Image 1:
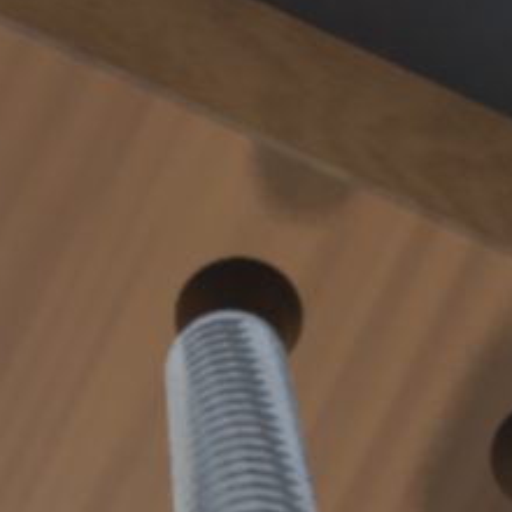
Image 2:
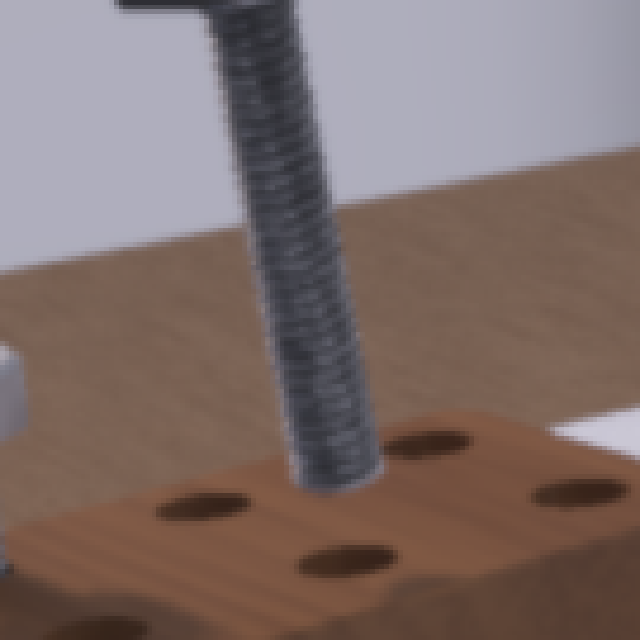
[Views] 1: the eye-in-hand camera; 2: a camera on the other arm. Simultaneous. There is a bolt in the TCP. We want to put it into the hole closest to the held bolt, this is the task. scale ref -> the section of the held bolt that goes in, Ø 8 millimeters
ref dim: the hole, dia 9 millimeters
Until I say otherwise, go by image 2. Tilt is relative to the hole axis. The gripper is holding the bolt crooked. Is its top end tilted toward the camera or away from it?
toward

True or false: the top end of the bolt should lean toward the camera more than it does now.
False

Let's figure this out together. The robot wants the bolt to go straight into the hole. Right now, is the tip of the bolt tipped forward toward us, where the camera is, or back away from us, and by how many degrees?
Back away from us, 6 degrees.

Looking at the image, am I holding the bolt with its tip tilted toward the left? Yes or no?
No

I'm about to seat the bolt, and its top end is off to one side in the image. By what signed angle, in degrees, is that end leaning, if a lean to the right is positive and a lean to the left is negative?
-5°

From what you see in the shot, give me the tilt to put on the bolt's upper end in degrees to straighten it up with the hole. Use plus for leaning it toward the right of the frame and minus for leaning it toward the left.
5°
